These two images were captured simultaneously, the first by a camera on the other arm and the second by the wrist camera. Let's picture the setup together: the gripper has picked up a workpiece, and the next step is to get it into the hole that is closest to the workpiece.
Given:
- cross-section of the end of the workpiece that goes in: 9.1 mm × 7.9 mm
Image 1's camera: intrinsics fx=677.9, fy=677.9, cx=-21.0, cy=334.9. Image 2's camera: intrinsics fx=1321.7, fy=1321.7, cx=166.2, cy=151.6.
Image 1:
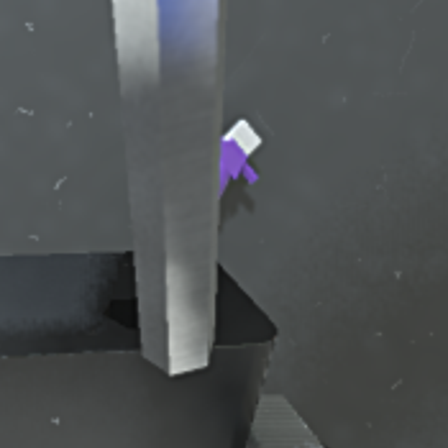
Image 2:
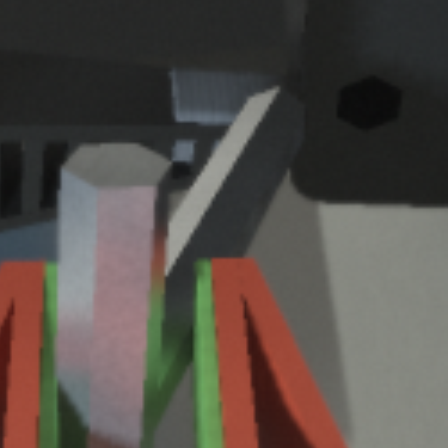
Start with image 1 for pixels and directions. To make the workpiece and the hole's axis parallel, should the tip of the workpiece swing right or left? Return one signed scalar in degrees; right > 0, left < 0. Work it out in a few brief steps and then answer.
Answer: Tip at (178, 349)
30 mm back along its center line: (173, 147)
If it were straight, that would be at (225, 105)
The difference has a component of 45.3 px left
At about 10.5 px/mm, that's 45.3 / 10.5 = 4.3 mm
Its tail end leans asin(4.3 / 30) = 8° that way, so its tip points right
=> -8
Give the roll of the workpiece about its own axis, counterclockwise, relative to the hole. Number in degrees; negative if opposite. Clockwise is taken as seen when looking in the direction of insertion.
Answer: 0
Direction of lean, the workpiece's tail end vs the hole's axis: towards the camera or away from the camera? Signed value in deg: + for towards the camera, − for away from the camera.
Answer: +20
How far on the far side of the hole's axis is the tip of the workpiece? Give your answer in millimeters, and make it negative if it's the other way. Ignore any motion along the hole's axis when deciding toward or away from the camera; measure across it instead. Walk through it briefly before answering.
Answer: Image 1: tip at (178, 349), hole at (136, 313)
Image 2: tip at (277, 116), hole at (369, 103)
Let g be the gap along the axis, d the offset away from image 1's camera, and s the offset to the right in image 1
s ≈ 6.2 mm
In image 1 it looks -3.9 mm out along the axis: 0.88 g + 0.48 d - 0.02 s = -3.9
In image 2 it looks -12.2 mm across the axis (right is positive): 0.83 d - 0.56 s = -12.2
Solving: g = 1.4 mm, d = -10.5 mm
=> -10.5
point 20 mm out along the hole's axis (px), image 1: (156, 176)
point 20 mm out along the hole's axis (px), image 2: (380, 205)
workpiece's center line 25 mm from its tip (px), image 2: (232, 196)
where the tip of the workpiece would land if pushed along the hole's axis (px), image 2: (277, 109)
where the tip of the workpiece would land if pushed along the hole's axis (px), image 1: (176, 359)
